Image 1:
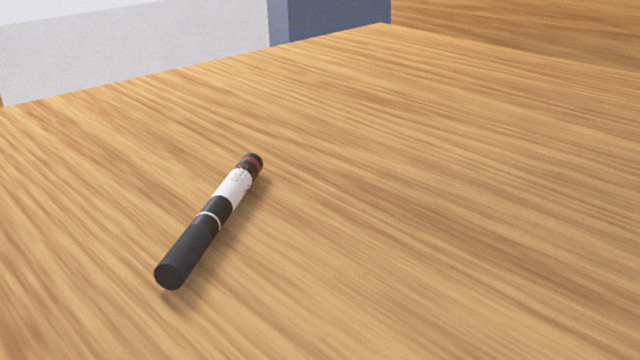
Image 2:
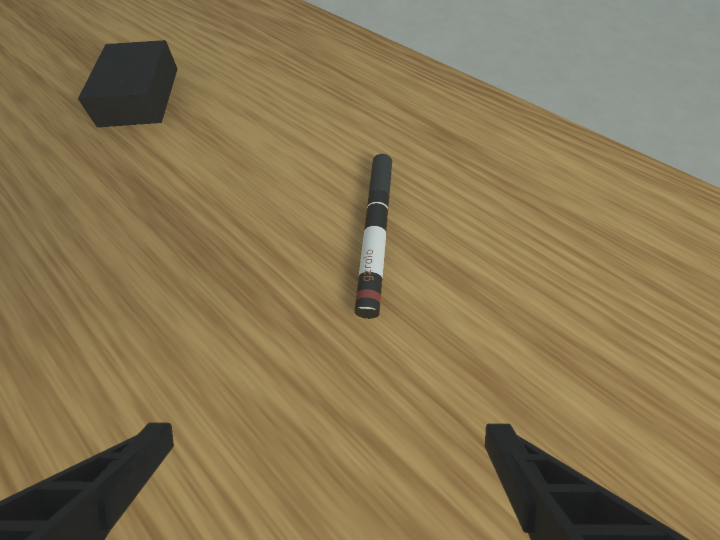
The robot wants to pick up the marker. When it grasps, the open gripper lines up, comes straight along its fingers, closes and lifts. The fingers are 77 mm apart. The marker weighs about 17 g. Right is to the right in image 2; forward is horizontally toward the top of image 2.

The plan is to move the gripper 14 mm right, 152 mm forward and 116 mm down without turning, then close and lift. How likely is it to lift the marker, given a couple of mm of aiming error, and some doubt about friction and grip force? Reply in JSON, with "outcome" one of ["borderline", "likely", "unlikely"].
{"outcome": "borderline"}

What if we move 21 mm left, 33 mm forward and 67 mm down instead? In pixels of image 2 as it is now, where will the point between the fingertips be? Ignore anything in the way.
(295, 385)

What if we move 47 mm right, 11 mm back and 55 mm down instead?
(477, 502)

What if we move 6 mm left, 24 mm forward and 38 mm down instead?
(323, 386)

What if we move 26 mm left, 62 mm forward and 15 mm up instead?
(247, 206)

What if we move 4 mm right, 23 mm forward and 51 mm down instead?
(352, 399)

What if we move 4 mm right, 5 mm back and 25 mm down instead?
(348, 471)

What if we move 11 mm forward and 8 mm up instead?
(327, 380)

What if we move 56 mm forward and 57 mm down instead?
(344, 327)
